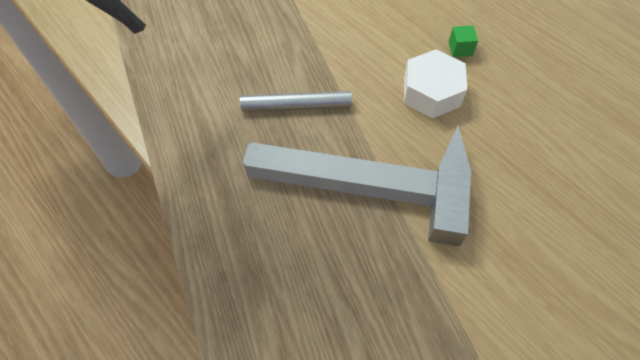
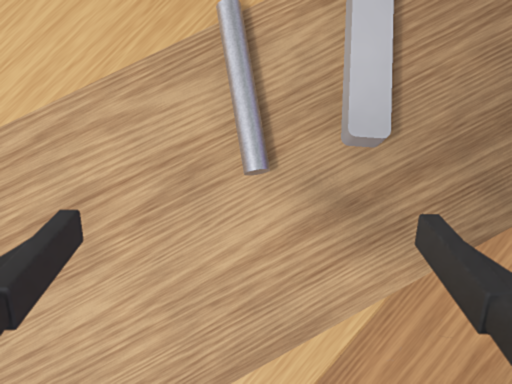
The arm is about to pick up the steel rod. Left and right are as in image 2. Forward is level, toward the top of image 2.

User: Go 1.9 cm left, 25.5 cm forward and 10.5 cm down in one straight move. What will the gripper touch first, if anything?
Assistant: Nothing
